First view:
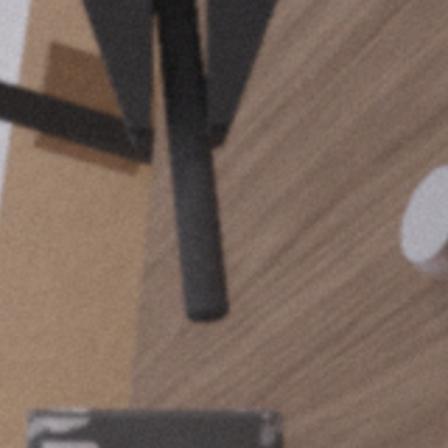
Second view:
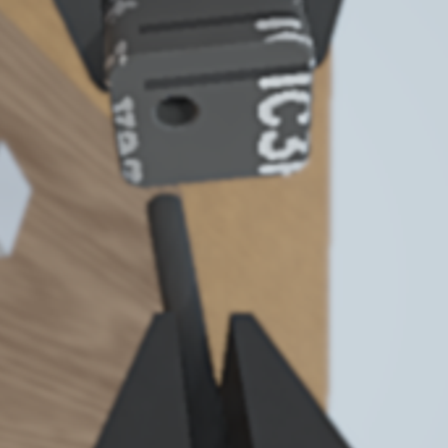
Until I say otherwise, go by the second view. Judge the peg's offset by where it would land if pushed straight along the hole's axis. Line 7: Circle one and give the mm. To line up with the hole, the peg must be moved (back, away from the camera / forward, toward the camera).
Forward, toward the camera, 5.4 mm
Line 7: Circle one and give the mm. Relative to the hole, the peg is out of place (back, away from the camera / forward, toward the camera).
Back, away from the camera, 5.4 mm
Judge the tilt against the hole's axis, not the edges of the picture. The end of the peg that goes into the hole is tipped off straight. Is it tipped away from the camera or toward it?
toward
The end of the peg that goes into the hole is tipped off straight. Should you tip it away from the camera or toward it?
away
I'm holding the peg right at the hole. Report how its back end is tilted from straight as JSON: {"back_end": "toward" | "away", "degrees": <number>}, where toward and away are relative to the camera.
{"back_end": "away", "degrees": 8}
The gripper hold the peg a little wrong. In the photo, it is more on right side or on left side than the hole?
Left side
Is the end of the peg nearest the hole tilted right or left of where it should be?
left
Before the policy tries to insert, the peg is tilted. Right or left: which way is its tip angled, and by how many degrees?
Left, 5 degrees
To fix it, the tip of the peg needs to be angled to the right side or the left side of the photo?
It needs to be angled to the right side.
